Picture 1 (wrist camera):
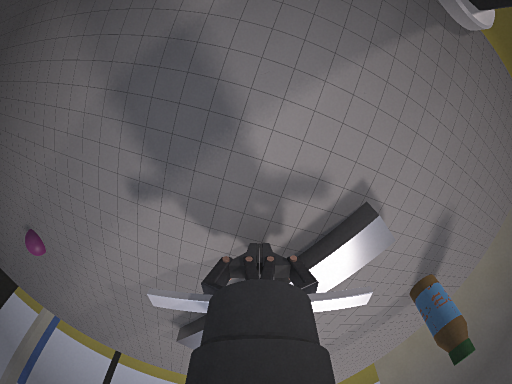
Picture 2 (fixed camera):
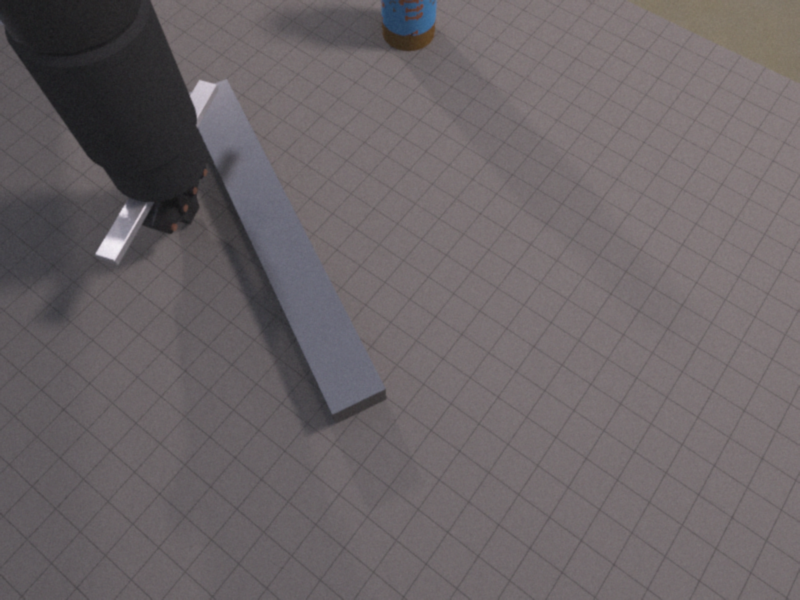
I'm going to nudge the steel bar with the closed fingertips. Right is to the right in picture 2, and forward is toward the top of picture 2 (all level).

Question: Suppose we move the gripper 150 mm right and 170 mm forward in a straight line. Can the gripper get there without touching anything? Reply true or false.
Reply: false
